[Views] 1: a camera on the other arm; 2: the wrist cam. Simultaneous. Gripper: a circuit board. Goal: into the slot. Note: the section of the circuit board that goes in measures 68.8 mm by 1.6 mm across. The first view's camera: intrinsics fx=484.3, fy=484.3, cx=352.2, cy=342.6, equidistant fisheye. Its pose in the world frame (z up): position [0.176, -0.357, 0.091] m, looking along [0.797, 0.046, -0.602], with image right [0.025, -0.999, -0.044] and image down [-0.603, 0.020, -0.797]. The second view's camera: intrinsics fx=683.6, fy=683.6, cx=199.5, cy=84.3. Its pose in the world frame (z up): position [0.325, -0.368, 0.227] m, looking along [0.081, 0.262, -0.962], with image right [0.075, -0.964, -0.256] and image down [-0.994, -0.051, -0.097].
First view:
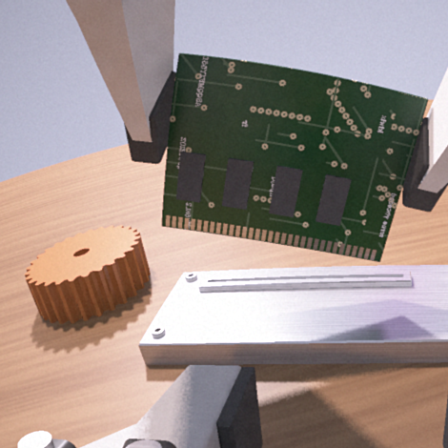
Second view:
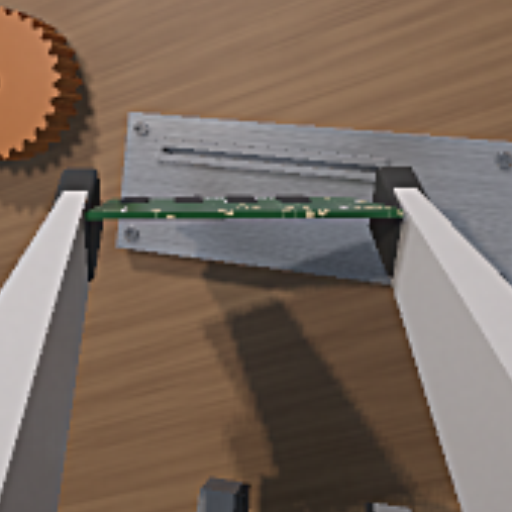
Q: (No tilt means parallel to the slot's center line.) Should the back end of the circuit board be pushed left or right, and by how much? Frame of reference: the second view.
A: Left, 16°

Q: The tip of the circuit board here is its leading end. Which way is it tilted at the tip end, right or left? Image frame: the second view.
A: left

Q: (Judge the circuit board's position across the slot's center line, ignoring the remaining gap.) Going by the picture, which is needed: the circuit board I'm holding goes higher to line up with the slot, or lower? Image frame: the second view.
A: higher

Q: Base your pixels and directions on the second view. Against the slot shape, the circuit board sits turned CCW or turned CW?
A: CCW

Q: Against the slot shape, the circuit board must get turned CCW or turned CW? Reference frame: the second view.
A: CW

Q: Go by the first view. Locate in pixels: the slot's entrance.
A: x=302, y=277

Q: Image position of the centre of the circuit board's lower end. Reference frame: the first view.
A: x=270, y=242

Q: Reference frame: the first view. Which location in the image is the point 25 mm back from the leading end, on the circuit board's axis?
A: x=285, y=164

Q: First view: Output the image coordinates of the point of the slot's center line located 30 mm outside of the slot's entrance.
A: x=293, y=195

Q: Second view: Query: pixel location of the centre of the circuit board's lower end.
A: x=230, y=200

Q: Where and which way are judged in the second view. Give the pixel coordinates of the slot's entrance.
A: x=265, y=159

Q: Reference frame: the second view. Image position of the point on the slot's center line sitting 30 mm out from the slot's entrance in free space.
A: x=248, y=160

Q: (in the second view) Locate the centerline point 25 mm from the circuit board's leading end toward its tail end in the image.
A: x=236, y=206

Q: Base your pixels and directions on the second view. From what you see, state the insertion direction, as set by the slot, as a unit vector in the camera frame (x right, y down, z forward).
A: [0.26, 0.10, 0.96]

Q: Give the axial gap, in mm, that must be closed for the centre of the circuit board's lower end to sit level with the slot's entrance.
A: 20 mm

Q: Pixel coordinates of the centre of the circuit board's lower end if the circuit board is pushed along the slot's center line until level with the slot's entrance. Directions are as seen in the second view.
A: x=243, y=196

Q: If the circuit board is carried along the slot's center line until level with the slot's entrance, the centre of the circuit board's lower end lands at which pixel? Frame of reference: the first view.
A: x=278, y=296

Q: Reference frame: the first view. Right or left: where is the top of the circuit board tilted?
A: right

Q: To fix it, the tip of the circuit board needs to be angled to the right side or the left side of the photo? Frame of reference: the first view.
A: It needs to be angled to the right side.
